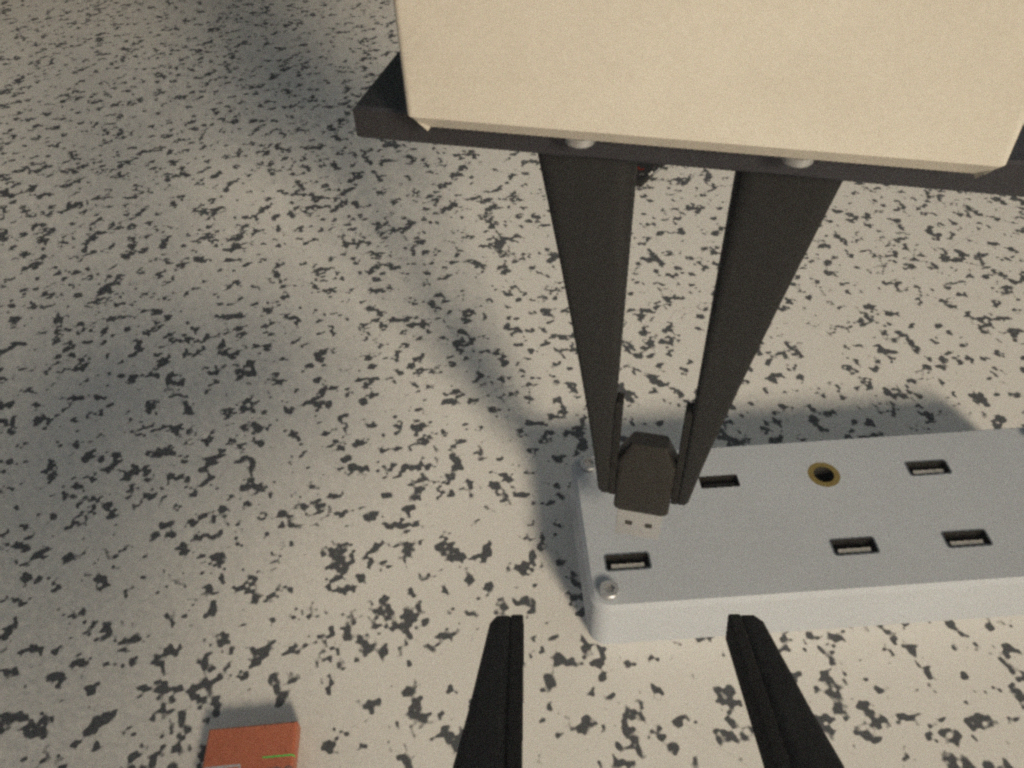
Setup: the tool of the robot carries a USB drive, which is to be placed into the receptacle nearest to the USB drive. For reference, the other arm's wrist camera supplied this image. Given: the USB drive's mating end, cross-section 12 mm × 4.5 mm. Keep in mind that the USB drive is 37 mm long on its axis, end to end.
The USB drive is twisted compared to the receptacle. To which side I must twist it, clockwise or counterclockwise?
Counterclockwise
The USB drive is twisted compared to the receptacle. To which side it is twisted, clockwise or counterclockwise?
Clockwise
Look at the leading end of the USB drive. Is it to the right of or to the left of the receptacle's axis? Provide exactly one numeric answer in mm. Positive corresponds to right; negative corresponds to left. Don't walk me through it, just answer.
+2
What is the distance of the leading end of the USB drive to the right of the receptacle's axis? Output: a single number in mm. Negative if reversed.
+2
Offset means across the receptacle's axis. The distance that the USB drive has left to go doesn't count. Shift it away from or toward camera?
Away
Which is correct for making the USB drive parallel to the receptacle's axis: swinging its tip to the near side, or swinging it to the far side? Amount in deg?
1° to the far side
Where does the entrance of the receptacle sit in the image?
(627, 561)
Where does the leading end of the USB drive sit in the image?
(637, 530)
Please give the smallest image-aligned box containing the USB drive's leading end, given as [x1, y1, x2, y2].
[614, 520, 660, 540]
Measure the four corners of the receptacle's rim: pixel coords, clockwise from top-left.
(604, 555), (647, 552), (650, 567), (607, 570)
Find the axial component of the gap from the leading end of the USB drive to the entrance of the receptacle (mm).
17
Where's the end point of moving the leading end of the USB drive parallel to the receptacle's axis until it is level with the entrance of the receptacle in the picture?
(633, 564)
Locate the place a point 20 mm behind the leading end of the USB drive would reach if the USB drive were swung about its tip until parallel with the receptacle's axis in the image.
(643, 484)
